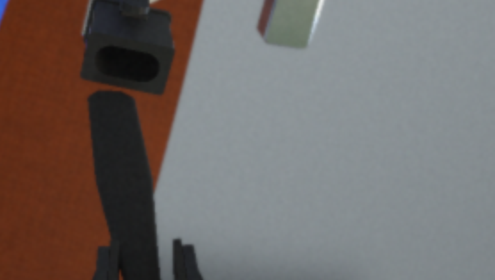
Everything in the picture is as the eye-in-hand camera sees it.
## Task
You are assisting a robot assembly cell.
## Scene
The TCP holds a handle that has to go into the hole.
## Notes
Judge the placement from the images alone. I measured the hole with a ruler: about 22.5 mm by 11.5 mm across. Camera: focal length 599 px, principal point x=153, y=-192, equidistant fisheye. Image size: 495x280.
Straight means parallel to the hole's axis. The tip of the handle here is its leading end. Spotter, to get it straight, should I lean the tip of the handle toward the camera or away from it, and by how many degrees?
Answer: Away from the camera, 8°
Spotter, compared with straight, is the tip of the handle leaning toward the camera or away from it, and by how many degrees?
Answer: Toward the camera, 8°
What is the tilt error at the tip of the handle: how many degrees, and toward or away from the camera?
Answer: 8° toward the camera
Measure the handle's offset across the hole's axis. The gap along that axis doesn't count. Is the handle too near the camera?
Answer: No
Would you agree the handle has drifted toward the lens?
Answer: No
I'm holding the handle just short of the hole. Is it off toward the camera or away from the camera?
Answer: It's off away from the camera.
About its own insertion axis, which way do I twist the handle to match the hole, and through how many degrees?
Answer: Clockwise, through 5 degrees.
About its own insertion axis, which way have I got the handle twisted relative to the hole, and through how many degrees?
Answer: Counterclockwise, through 5 degrees.
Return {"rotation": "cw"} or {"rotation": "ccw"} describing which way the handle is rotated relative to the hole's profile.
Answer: {"rotation": "ccw"}
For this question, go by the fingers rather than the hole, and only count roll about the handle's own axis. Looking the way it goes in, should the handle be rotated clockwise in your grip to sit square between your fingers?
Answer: No
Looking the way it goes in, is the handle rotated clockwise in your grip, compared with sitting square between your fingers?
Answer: Yes
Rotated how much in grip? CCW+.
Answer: -9°
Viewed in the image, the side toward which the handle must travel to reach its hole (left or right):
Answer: Right
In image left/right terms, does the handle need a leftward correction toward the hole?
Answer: No
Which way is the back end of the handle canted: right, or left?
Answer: It's canted right.
